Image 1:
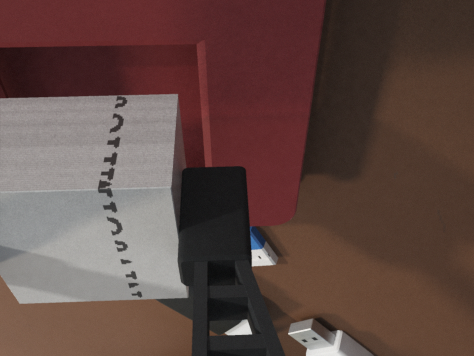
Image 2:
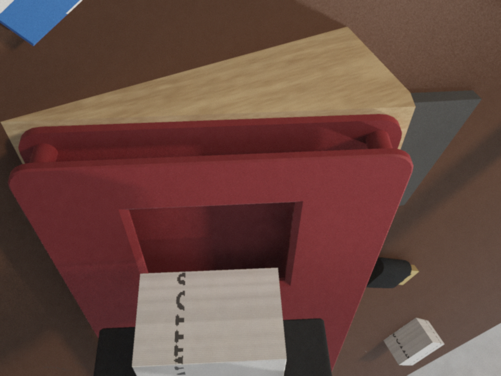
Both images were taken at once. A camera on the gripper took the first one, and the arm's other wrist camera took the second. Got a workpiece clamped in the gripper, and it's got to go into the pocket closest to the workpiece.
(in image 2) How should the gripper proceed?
It's lined up and straight, so guide it straight in.
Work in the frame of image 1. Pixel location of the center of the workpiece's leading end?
(104, 161)
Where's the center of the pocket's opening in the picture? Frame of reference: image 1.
(110, 129)
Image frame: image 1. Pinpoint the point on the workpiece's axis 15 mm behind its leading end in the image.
(90, 227)
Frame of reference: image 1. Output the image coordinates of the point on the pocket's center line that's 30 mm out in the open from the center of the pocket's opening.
(82, 254)
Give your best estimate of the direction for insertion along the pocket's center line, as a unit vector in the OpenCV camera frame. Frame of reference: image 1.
[-0.03, -0.73, 0.68]
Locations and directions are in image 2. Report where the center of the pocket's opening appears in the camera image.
(215, 252)
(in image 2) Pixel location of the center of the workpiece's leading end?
(212, 300)
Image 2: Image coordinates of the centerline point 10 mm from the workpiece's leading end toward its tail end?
(213, 341)
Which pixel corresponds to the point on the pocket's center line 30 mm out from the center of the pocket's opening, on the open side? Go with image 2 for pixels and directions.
(218, 375)
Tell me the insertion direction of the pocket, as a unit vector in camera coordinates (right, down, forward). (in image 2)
[-0.06, -0.79, 0.61]
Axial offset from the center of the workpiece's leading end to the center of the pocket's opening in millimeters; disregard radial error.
12 mm
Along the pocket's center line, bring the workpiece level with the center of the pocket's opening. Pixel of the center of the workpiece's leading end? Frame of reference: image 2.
(212, 258)
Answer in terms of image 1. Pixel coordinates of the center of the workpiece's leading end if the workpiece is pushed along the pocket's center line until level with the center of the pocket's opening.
(113, 119)
